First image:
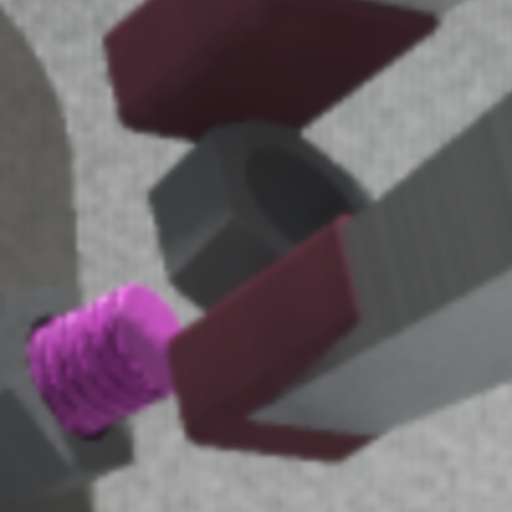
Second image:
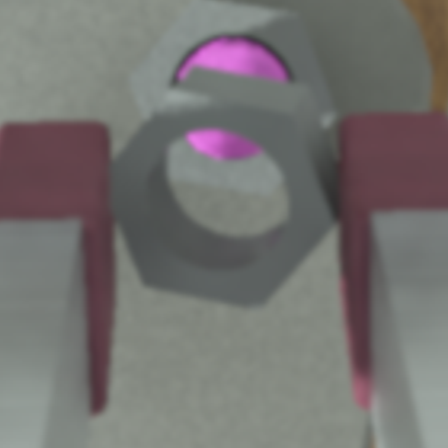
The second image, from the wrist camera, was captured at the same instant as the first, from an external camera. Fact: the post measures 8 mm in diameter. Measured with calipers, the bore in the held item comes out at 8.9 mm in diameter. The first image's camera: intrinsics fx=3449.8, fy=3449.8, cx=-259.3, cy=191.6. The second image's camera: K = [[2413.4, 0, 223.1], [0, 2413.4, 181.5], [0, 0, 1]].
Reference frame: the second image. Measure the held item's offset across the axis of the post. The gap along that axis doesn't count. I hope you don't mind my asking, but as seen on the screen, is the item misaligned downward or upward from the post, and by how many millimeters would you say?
Downward, 3.8 mm
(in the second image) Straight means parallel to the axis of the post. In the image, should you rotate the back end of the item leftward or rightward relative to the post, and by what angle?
Rightward, 11°
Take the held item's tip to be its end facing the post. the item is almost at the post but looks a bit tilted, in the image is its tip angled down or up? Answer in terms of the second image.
its tip is angled up.
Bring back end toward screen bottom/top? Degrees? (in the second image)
Toward screen top, 12°
